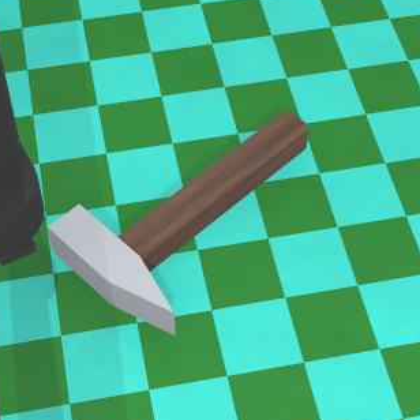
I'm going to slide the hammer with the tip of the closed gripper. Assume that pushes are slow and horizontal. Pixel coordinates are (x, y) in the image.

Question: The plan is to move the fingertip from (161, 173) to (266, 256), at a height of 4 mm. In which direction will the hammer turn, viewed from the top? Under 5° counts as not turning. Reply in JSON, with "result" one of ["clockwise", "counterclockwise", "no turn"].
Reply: {"result": "clockwise"}

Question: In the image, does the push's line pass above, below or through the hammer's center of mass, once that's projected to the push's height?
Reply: Above it

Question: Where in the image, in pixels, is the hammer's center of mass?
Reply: (118, 257)
